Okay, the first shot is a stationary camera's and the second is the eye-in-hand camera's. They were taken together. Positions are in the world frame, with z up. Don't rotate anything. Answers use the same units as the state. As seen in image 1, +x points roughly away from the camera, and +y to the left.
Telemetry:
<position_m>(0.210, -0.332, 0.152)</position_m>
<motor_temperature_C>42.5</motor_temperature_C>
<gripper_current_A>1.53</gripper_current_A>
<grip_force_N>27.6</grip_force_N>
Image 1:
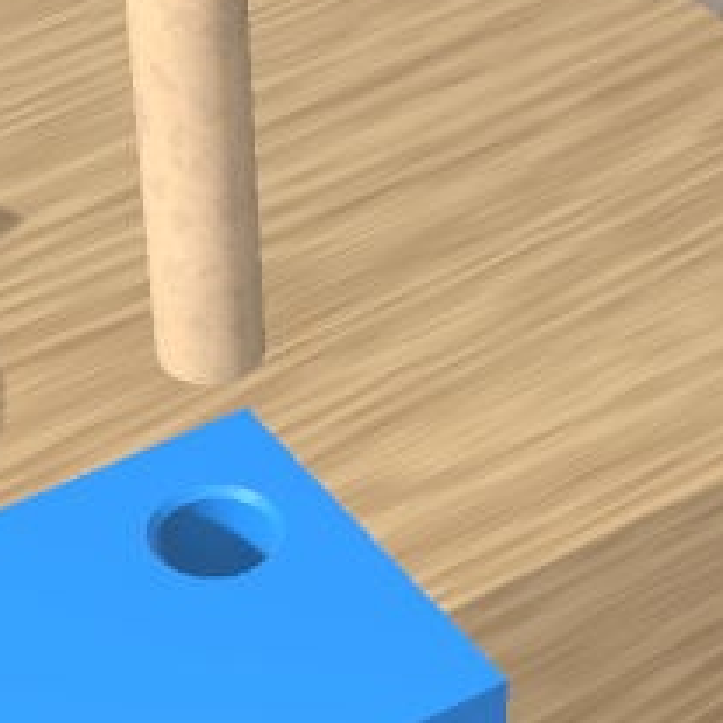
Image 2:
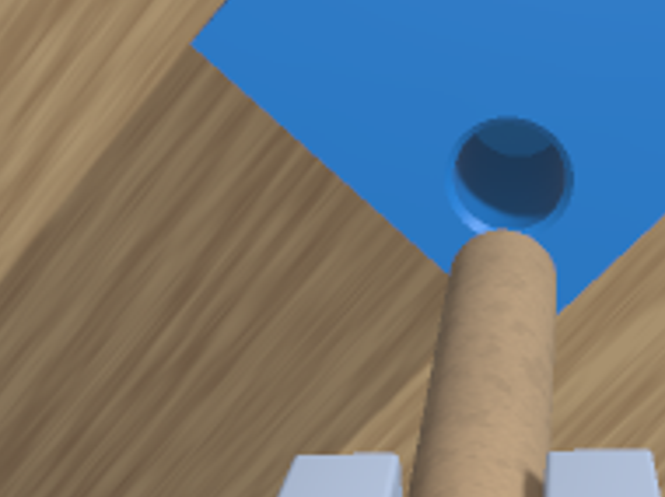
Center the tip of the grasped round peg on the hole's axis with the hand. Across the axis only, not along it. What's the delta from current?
(-0.003, 0.001, 0.000)

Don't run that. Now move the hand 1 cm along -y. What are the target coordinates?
(0.210, -0.342, 0.152)
